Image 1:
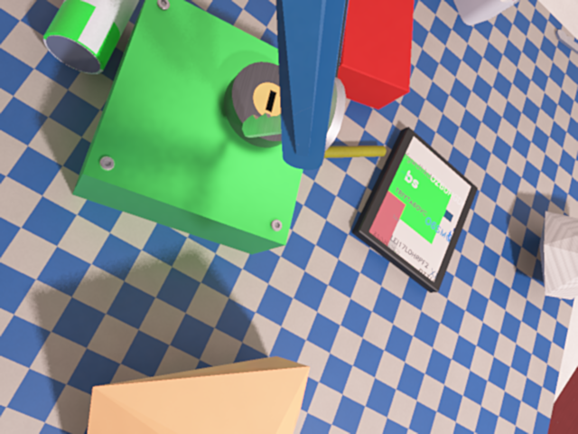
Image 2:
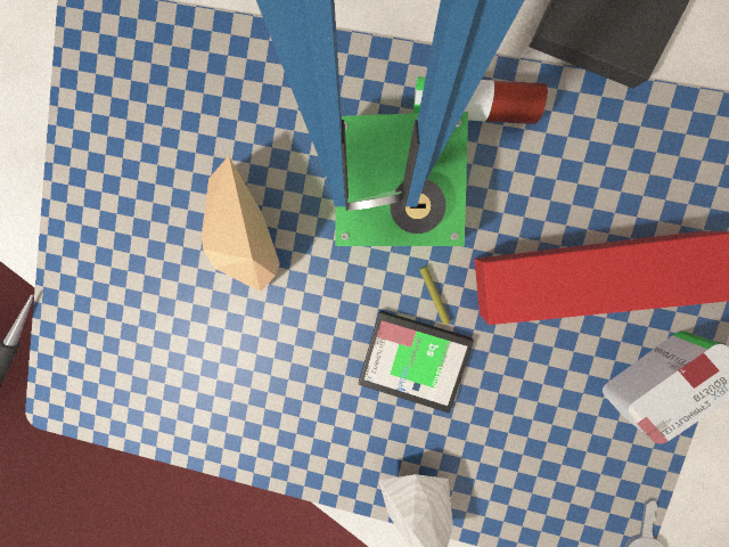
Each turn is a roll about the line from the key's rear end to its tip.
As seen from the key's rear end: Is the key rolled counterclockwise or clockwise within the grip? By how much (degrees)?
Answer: counterclockwise, 11°
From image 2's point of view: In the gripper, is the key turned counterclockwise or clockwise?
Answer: counterclockwise
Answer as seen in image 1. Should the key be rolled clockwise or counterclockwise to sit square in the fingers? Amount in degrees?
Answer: clockwise, 11°
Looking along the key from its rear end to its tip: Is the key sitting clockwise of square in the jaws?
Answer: no
